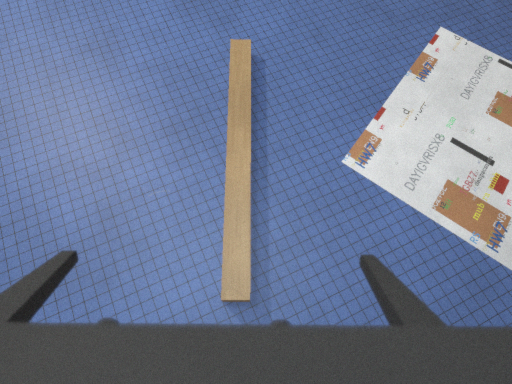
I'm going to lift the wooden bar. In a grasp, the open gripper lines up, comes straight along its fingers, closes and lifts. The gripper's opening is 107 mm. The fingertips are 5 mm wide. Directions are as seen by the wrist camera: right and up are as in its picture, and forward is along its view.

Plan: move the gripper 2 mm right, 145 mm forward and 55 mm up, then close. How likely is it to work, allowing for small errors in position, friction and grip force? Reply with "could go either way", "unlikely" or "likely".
likely

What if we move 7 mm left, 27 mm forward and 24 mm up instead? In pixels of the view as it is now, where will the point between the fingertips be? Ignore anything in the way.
[210, 194]

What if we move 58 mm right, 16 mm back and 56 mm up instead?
[388, 96]
